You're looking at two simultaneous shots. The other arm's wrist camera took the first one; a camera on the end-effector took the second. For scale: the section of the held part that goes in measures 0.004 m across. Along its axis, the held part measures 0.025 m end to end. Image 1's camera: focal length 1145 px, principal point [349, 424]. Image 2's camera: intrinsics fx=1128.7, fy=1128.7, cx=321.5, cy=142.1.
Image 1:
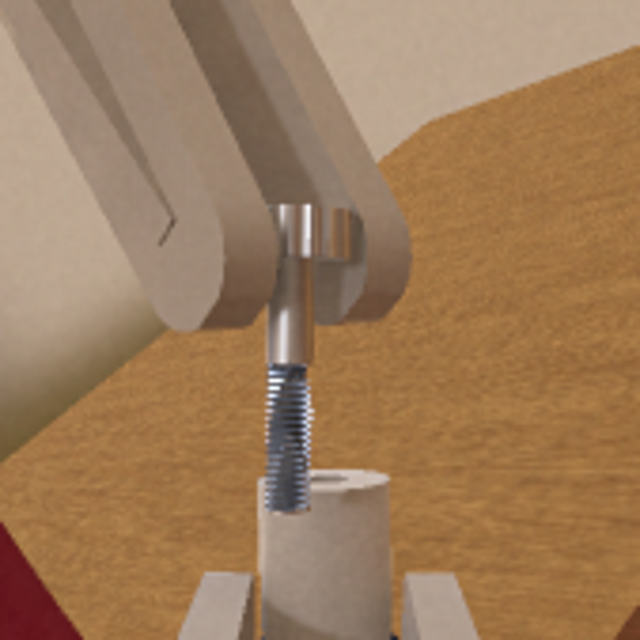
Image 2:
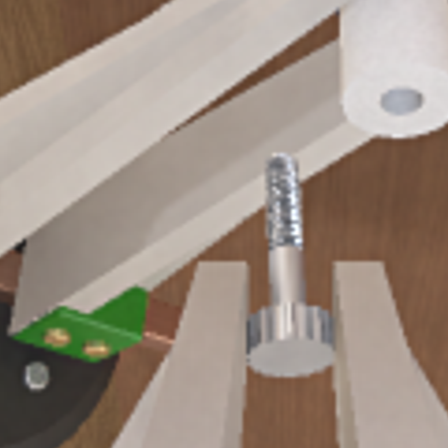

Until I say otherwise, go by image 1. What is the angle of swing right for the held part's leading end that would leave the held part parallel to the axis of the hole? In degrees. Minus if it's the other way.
3
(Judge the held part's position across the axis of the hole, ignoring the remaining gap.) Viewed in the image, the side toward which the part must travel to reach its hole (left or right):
Right
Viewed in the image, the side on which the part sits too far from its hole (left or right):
Left
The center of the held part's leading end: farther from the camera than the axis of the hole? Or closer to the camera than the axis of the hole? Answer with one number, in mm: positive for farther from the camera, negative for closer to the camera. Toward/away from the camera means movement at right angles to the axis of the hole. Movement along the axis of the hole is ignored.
-17
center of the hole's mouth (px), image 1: [323, 479]
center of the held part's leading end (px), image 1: [287, 510]
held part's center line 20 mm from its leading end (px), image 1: [291, 268]
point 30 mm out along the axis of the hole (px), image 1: [314, 168]
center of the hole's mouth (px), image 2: [401, 101]
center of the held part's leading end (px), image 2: [281, 163]
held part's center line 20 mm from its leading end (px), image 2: [289, 316]
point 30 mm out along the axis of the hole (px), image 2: [419, 350]
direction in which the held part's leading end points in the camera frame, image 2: [-0.06, -0.81, 0.59]
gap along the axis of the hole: 0 mm
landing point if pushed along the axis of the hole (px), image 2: [281, 161]
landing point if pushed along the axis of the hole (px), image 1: [287, 513]
